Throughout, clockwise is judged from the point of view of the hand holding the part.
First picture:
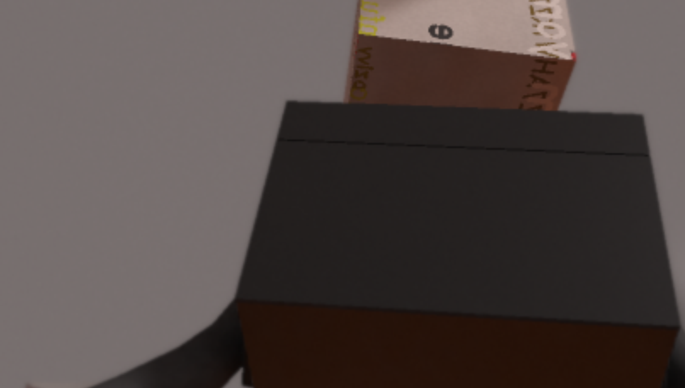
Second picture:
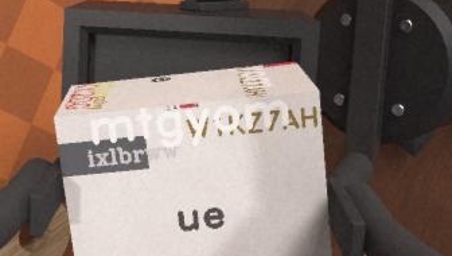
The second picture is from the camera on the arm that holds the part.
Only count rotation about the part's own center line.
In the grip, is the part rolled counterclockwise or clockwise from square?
Counterclockwise

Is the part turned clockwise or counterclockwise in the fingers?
Counterclockwise
